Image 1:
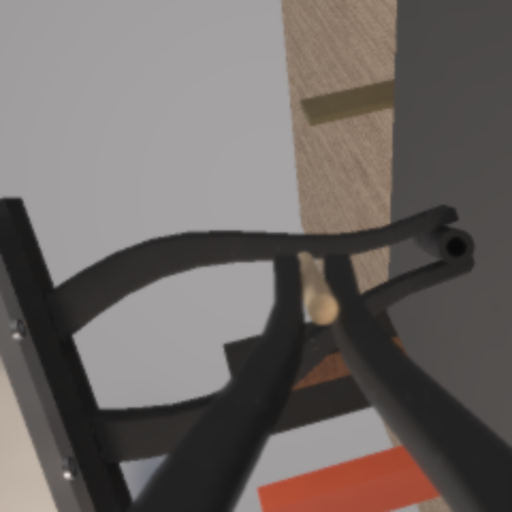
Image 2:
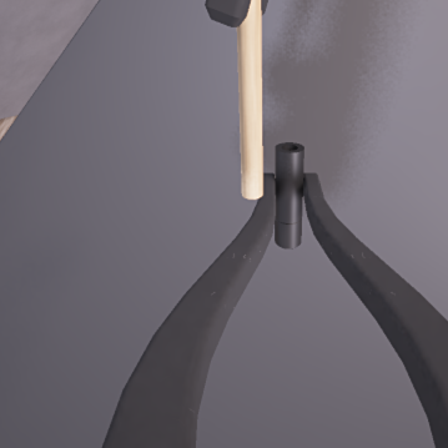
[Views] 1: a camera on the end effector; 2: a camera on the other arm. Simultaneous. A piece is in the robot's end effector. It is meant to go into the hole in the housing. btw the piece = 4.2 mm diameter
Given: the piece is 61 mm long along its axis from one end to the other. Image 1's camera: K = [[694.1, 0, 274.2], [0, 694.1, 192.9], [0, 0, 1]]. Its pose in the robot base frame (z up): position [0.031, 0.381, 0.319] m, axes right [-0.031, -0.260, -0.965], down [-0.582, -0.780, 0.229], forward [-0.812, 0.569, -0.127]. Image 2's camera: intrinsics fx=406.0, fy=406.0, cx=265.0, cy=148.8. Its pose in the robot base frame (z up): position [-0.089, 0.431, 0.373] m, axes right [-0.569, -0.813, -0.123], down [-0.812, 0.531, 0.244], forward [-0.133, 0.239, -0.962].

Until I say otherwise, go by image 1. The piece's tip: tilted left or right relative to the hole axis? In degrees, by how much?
0 degrees

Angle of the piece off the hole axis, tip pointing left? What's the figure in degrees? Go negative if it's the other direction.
0

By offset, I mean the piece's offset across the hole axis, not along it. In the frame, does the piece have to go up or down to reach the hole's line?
It has to go up in the frame.

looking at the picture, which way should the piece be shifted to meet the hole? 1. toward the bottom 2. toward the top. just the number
2

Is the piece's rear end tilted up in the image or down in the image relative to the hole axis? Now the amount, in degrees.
0 degrees
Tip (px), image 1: [304, 261]
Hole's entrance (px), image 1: [456, 247]
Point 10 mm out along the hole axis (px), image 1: [468, 251]
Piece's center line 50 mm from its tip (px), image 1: [317, 296]
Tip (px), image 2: [252, 194]
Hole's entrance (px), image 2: [289, 147]
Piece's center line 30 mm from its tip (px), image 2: [249, 41]
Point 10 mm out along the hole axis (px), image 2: [290, 113]
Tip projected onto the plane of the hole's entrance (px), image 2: [252, 209]
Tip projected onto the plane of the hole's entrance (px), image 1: [304, 259]
